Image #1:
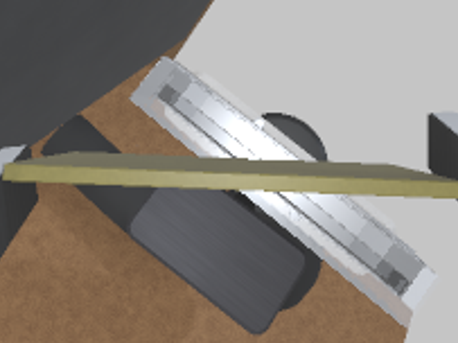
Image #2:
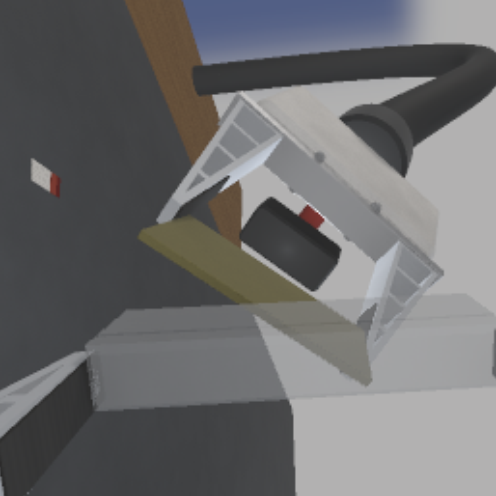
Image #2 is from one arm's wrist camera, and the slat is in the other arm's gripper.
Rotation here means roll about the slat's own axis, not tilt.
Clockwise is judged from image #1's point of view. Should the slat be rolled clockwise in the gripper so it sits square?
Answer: No
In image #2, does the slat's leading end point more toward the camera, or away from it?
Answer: Toward
